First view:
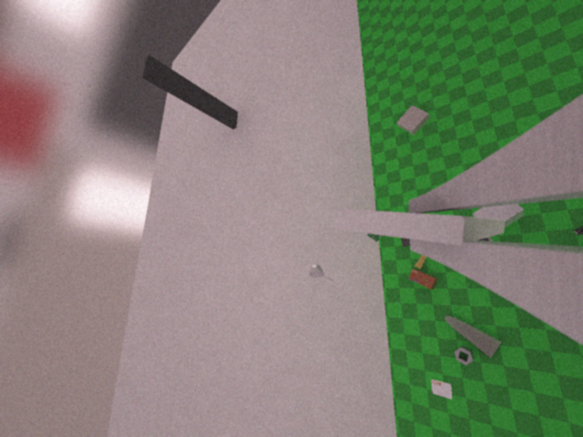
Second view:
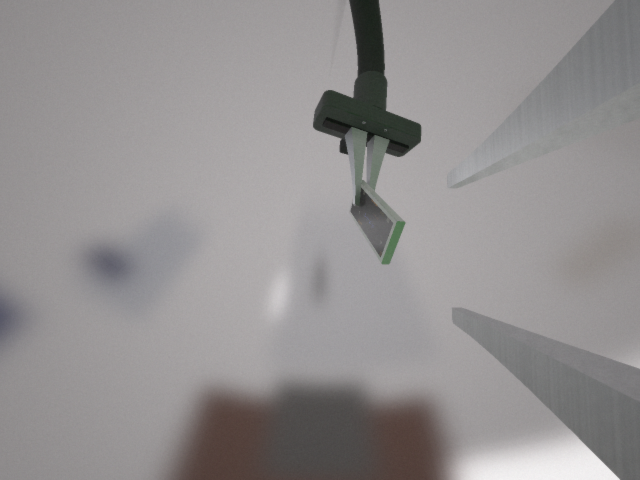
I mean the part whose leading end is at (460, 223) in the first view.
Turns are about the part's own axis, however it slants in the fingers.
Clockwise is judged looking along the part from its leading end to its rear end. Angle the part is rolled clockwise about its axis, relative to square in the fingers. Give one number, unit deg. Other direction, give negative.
-6.7

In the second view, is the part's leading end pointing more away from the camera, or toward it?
Toward
